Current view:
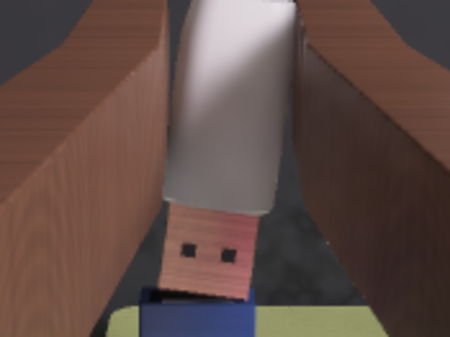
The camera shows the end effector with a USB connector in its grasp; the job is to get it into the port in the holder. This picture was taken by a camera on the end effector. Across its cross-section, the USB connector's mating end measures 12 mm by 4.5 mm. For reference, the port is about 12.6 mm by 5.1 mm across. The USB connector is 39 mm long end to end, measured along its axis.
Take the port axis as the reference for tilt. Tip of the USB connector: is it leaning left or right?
Left.

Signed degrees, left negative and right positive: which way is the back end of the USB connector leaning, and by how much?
+8.1°

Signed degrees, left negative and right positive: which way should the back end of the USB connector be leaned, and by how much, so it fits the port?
-8.1°

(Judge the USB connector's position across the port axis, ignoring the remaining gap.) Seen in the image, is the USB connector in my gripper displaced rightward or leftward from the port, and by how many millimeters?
Rightward, 0.7 mm

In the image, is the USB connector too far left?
No
